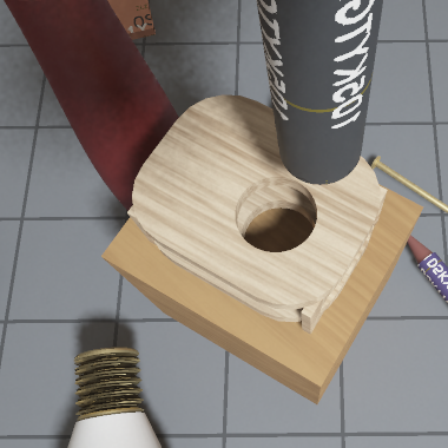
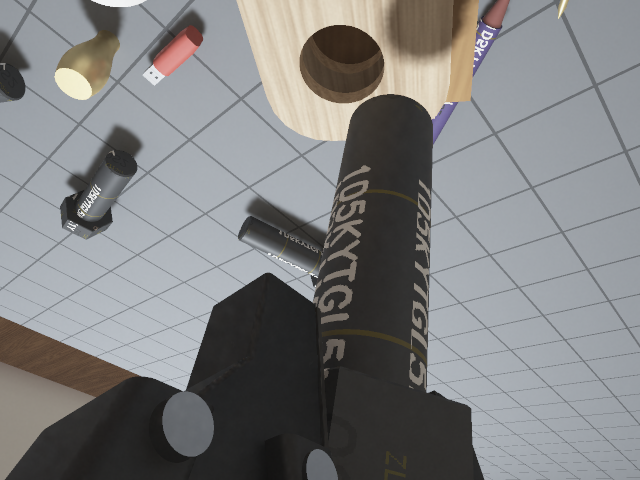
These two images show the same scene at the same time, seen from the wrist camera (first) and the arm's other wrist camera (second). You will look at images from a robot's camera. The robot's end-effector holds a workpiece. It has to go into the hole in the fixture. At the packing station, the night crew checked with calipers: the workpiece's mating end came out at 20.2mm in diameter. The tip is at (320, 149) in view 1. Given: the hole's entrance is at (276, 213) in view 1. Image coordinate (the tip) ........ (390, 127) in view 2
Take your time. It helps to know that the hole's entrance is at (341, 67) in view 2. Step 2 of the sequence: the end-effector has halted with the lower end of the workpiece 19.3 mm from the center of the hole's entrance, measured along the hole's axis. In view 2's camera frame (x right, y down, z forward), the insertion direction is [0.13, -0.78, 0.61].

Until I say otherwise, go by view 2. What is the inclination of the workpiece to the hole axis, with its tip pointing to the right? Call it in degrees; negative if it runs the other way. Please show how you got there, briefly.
Tip at (390, 127)
50 mm back along its center line: (370, 305)
If it were straight, that would be at (379, 306)
The difference has a component of 9.3 px to the left
At about 5.7 px/mm, that's 9.3 / 5.7 = 1.6 mm
Its rear end leans asin(1.6 / 50) = 2° that way, so its tip points to the right
Answer: 2

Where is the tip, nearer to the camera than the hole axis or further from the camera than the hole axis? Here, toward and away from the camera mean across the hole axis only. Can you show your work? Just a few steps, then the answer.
View 2: tip at (390, 127), hole at (341, 67)
View 1: tip at (320, 149), hole at (276, 213)
Let g be the gap along the axis, d the offset away from view 2's camera, and s the offset to the right in view 2
s ≈ 14.3 mm
In view 2 it looks 11.3 mm out along the axis: 0.52 g + 0.85 d - 0.09 s = 11.3
In view 1 it looks 14.1 mm out along the axis: 0.41 g - 0.71 d + 0.57 s = 14.1
Solving: g = 19.5 mm, d = 2.9 mm
Answer: further
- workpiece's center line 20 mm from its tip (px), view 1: (320, 100)
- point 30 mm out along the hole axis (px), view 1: (268, 157)
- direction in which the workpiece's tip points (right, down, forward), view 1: [0.03, 0.27, 0.96]
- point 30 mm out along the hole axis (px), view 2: (327, 140)
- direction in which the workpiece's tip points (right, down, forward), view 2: [0.17, -0.78, 0.60]
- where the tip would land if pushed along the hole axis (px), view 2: (393, 82)
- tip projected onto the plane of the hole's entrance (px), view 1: (319, 185)

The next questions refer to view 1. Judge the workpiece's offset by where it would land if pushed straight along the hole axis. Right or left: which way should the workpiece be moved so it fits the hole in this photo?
left

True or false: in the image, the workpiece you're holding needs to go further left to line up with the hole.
True
